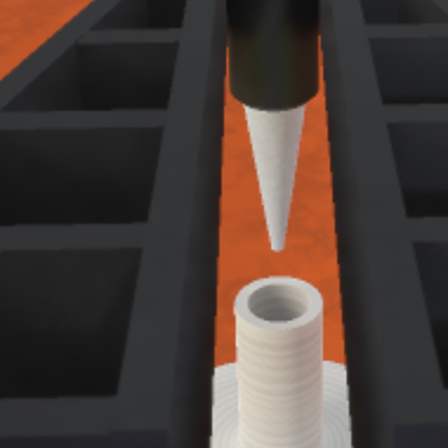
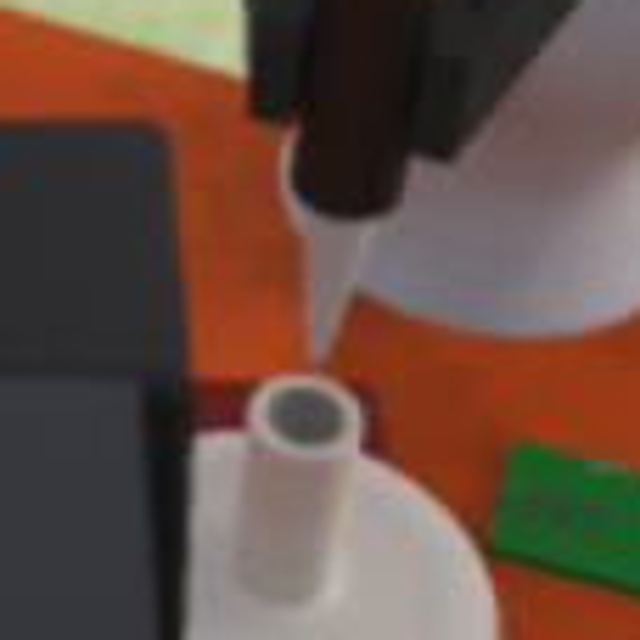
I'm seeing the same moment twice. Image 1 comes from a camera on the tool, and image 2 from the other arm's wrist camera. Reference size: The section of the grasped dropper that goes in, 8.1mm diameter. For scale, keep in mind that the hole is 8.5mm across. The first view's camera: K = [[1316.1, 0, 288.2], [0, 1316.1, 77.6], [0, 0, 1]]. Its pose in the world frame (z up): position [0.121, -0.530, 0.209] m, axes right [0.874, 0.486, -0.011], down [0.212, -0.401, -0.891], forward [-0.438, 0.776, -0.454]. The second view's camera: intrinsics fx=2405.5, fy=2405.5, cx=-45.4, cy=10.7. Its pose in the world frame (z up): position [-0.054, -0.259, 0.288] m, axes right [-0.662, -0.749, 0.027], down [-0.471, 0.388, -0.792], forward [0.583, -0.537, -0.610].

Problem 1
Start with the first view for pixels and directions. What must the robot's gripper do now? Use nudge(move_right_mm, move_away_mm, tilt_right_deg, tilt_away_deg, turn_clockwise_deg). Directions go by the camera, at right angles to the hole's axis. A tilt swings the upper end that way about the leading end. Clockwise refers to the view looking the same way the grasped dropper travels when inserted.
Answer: nudge(0.0, -0.1, 0, 0, 0)
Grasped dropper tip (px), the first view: [277, 247]
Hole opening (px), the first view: [278, 302]
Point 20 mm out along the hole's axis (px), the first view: [276, 175]
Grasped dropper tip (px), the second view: [316, 356]
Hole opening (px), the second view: [306, 416]
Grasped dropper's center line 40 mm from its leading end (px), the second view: [367, 51]
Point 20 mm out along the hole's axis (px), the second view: [329, 277]
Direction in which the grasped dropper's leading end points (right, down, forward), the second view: [-0.03, 0.79, 0.61]
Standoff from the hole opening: 8.9 mm
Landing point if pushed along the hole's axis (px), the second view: [306, 416]
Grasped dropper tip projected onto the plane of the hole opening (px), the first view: [278, 302]
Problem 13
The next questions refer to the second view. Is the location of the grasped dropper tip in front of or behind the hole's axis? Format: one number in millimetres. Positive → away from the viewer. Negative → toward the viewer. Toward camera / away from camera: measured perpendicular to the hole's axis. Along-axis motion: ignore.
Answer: -0.1
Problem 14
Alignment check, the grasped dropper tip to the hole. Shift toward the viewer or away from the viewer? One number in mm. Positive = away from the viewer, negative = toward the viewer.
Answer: +0.1
